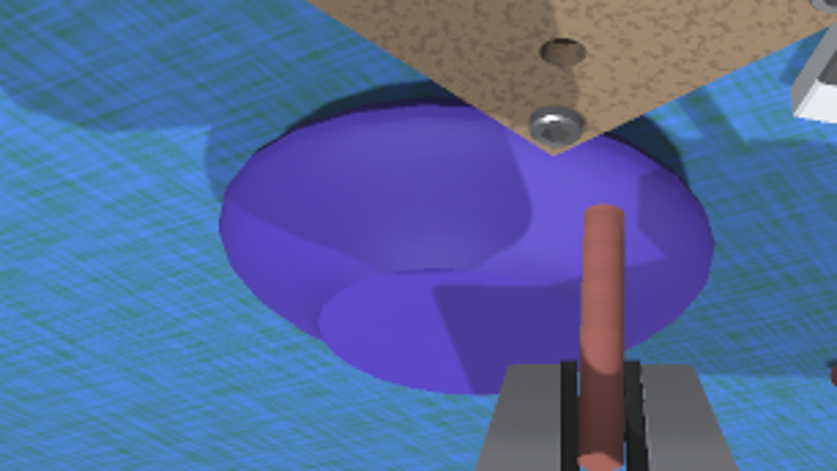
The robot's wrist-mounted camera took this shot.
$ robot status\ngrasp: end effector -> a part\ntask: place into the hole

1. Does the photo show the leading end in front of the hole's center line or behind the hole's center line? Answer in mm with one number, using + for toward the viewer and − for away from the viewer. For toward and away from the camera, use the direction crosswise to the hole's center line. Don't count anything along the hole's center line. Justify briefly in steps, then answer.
Leading end at (604, 214), hole at (563, 52)
Gap along the axis ≈ 11.6 mm
Pushed straight in, it lands at (605, 128)
Its miss has a component of 74.0 px away from the viewer
Scale that way ≈ 5.1 px/mm
Offset = 74.0 / 5.1 = 14.5 mm
Answer: -14.5
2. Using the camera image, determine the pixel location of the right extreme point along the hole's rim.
(586, 53)
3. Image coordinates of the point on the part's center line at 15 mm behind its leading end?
(602, 343)
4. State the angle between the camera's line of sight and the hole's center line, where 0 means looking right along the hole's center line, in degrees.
53
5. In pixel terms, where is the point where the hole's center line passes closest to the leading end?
(559, 141)
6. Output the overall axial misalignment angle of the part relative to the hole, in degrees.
1
